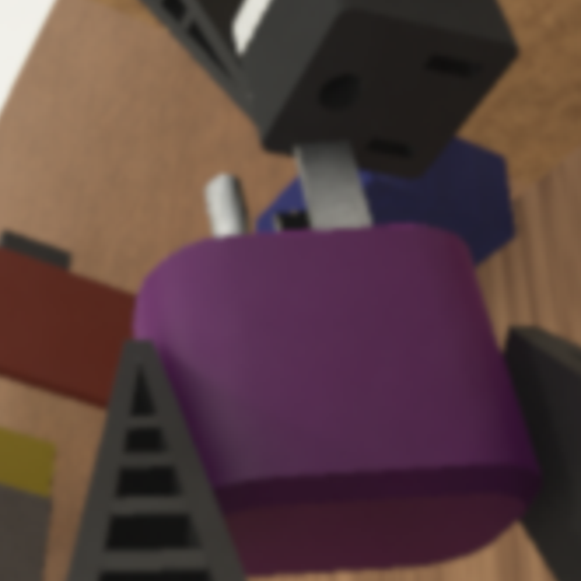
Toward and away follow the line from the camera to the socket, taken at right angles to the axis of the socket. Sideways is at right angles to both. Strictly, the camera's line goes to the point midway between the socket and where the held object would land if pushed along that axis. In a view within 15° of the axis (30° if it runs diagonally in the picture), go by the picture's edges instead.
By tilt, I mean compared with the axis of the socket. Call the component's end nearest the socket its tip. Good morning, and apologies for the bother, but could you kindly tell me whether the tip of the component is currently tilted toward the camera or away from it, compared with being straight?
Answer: Toward
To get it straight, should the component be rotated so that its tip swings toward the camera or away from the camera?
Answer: Away from the camera
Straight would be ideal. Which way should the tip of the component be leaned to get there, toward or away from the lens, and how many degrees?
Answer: Away from the lens, 5°
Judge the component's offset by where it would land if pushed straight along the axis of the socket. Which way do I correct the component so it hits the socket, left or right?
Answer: right
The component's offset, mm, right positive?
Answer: -15.5 mm
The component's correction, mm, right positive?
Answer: 15.5 mm
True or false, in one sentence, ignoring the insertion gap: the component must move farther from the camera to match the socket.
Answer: False, it must not move farther from the camera.
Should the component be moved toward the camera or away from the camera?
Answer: toward the camera
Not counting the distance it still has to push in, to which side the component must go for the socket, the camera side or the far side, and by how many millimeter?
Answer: To the camera side, 4.2 mm.
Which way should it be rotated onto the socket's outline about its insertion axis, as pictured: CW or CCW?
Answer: CW
